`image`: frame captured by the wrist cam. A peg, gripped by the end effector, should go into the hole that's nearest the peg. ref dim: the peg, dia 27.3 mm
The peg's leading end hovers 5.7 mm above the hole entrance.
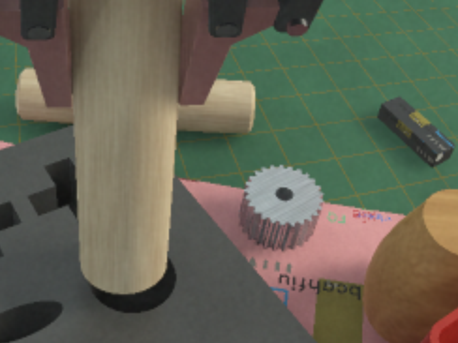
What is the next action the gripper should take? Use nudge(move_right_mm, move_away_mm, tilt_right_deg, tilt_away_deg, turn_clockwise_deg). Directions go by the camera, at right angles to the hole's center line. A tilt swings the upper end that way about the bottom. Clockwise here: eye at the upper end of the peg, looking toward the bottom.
nudge(3.0, 0.1, 1, -8, 0)
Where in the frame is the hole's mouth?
(132, 276)
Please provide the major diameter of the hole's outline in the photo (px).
88
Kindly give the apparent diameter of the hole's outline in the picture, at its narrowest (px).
71
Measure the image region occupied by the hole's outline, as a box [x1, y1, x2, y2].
[88, 242, 175, 313]
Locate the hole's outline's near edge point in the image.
(130, 313)
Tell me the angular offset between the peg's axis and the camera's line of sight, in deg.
43
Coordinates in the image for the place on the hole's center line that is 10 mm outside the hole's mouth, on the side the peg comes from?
(133, 258)
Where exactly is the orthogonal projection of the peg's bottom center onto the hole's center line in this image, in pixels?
(132, 266)
